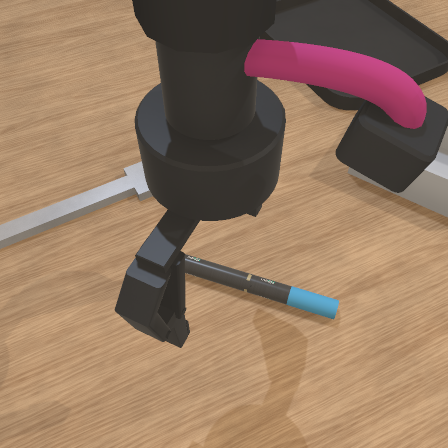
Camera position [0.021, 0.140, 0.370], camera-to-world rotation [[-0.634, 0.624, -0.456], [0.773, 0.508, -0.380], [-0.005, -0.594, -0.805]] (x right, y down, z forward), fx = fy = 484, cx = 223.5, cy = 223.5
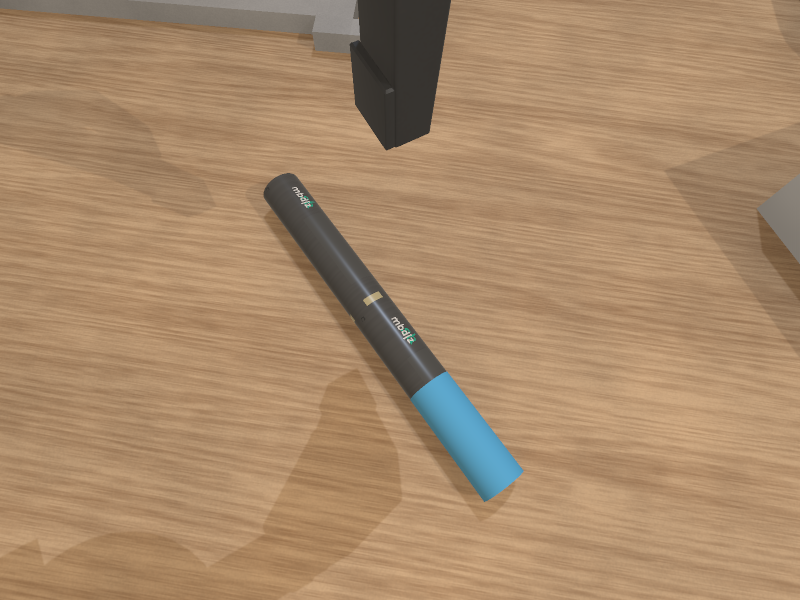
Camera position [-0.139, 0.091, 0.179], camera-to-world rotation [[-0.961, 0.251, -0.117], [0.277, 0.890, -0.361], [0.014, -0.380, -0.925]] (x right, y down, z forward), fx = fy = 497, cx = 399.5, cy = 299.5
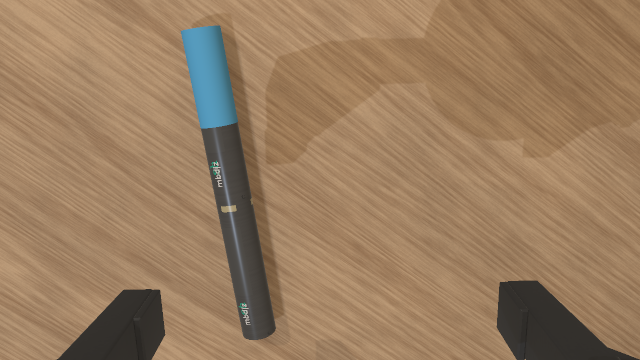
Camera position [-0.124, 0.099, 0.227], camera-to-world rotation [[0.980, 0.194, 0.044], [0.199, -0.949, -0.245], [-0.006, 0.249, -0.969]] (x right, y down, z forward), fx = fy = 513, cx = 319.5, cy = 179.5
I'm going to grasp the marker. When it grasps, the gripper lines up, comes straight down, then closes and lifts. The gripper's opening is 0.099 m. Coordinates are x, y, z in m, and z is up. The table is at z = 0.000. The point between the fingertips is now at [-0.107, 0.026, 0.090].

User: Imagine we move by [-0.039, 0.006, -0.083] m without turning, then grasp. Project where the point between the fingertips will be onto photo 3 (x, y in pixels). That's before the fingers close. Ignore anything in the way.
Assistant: [245, 189]

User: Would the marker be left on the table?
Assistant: No.
